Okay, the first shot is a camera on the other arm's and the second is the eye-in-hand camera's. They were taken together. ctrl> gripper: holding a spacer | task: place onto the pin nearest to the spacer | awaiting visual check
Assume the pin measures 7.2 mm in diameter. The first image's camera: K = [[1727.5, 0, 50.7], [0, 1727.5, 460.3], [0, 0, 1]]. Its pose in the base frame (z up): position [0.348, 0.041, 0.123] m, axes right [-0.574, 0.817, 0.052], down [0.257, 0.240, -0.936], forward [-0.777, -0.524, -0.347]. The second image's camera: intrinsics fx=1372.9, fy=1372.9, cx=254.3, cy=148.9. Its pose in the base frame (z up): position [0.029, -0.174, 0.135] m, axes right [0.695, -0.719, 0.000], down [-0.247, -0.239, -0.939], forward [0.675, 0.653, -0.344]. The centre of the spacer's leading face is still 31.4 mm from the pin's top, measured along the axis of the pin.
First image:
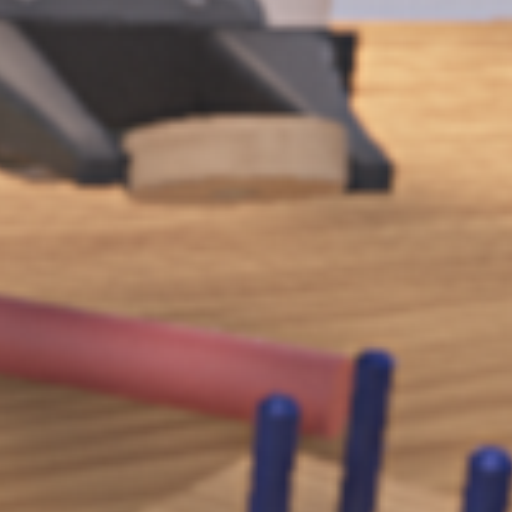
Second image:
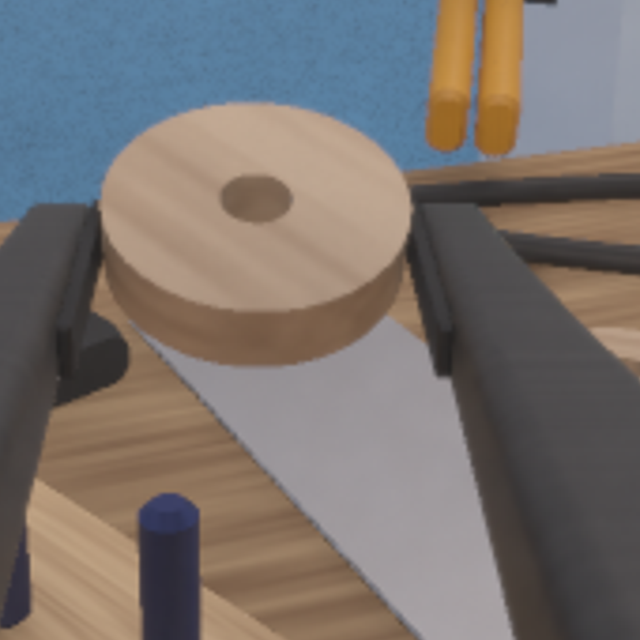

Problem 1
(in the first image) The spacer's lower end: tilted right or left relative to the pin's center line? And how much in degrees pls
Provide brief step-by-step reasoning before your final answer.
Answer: Lower end at [235, 193]
10 mm back along its center line: [233, 124]
If it were straight, that would be at [241, 124]
The difference has a component of 8.7 px left
At about 6.88 px/mm, that's 8.7 / 6.88 = 1.3 mm
Its upper end leans asin(1.3 / 10) = 7° that way, so its lower end points right
Answer: right, 7°
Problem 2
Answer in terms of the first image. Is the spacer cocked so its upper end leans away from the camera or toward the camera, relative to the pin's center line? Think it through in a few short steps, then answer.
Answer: If it were straight, the spacer would be seen about 79° from end-on
It's seen about 97° from end-on
Its upper end leans 97 - 79 = 18° away from the camera, so its lower end points toward the camera
Answer: away
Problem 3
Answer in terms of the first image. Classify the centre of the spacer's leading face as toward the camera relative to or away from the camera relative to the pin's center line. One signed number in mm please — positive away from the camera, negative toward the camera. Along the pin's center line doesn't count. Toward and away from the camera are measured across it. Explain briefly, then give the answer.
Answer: The first image: lower end at [235, 193], pin at [280, 396]
The second image: lower end at [253, 255], pin at [168, 502]
Let g be the gap along the axis, d the offset away from the first image's camera, and s the offset to the right in the first image
s ≈ -9.6 mm
In the first image it looks 29.1 mm out along the axis: 0.95 g + 0.3 d + 0.01 s = 29.1
In the second image it looks 25.3 mm out along the axis: 0.82 g - 0.53 d + 0.2 s = 25.3
Solving: g = 31.5 mm, d = -2.6 mm
Answer: -2.6
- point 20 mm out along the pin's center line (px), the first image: [293, 270]
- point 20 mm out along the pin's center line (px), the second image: [164, 348]
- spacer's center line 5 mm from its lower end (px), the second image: [255, 221]
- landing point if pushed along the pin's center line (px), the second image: [253, 503]
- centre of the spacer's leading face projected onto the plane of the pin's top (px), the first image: [216, 396]
